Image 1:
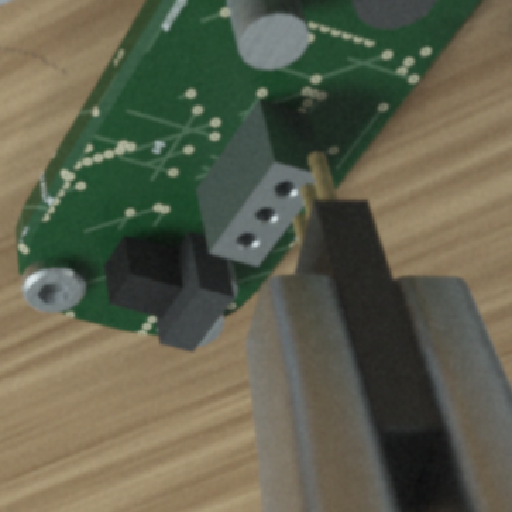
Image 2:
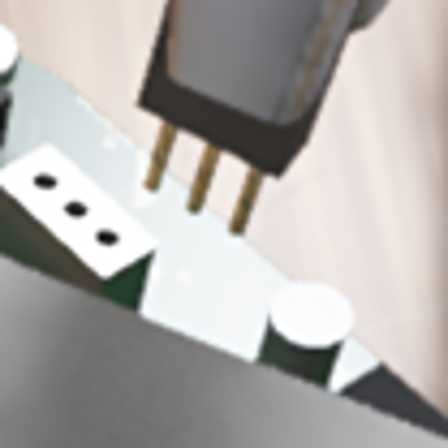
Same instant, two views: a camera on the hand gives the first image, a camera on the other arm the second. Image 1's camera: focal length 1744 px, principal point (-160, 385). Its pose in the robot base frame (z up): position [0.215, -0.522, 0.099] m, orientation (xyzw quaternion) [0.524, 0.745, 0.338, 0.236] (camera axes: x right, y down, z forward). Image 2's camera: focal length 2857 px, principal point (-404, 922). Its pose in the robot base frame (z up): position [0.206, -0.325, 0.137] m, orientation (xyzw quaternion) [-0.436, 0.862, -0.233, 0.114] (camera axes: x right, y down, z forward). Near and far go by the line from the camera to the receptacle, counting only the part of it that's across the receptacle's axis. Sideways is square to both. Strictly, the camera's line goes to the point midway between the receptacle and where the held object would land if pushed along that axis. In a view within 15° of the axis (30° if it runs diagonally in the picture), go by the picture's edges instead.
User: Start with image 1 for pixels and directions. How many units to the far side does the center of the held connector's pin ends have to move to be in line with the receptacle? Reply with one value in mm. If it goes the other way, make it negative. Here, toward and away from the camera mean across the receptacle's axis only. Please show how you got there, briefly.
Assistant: Image 1: tip at (308, 189), receptacle at (266, 215)
Image 2: tip at (193, 208), receptacle at (76, 209)
Let g be the gap along the axis, d the offset away from image 1's camera, and s the offset to the right in image 1
s ≈ 4.2 mm
In image 1 it looks -1.4 mm out along the axis: 0.71 g + 0.71 d - 0.01 s = -1.4
In image 2 it looks 8.2 mm across the axis (right is positive): -1.0 d + 0.01 s = 8.2
Solving: g = 6.2 mm, d = -8.2 mm
So: 8.2
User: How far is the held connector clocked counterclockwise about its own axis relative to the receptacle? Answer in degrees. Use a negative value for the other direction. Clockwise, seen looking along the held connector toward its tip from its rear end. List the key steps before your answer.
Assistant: Across its tip, its midline runs from (301, 189) to (315, 189)
Matched to the receptacle, that would run from (302, 187) to (314, 191)
So it's rolled about 19° counterclockwise
So: 19
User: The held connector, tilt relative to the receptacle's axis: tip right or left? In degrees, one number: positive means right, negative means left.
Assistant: -1
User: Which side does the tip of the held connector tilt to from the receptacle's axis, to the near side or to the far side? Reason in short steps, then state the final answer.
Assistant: Tip at (308, 189)
30 mm back along its center line: (380, 440)
If it were straight, that would be at (377, 453)
The difference has a component of 11.6 px to the near side
At about 7.92 px/mm, that's 11.6 / 7.92 = 1.5 mm
Its rear end leans asin(1.5 / 30) = 3° that way, so its tip points to the far side
So: far side
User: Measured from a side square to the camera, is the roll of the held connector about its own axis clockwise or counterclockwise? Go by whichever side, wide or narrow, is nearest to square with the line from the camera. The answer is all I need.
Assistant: clockwise
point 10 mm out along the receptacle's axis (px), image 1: (284, 291)
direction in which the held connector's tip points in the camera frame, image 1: [0.00, -0.72, 0.70]
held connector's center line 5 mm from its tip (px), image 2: (210, 158)
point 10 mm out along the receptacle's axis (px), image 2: (97, 110)
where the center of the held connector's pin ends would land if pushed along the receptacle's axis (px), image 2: (177, 269)
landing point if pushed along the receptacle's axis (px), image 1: (295, 142)
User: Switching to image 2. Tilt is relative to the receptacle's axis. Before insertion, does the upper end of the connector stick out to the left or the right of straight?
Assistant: right
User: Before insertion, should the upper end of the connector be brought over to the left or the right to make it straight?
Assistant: left
